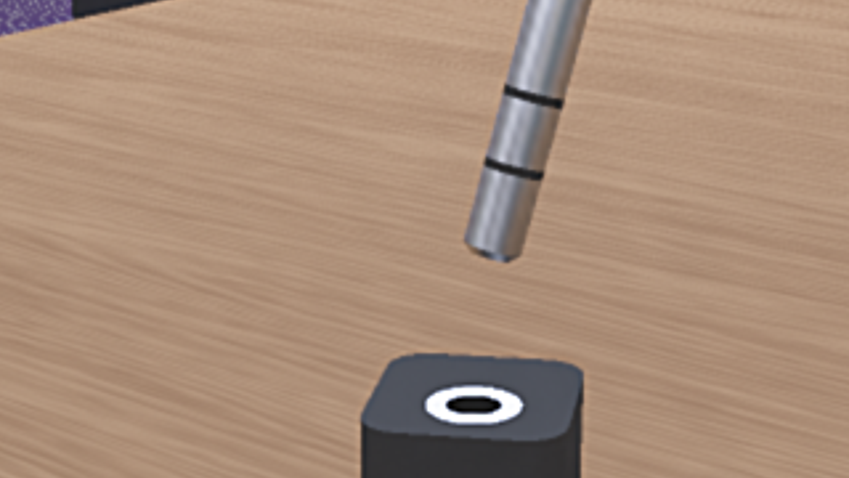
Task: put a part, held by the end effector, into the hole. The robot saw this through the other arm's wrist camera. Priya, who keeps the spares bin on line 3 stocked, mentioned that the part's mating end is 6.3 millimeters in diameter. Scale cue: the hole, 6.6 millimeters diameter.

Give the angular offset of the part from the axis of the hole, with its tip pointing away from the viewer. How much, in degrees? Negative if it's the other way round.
-9
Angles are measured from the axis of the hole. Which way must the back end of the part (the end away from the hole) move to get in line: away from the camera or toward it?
Toward it
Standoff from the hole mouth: 18 mm
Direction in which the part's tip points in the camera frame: [-0.24, 0.93, 0.29]
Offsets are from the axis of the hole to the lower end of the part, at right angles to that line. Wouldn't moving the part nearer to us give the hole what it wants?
No
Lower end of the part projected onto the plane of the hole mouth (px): (487, 417)
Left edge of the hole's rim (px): (443, 405)
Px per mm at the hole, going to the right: 9.1
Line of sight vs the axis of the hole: 68 degrees
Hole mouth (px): (473, 405)
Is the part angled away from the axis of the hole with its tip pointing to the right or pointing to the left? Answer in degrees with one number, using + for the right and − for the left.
-15
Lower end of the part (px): (490, 256)
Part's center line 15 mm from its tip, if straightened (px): (491, 114)
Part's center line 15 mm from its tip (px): (528, 115)
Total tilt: 17 degrees
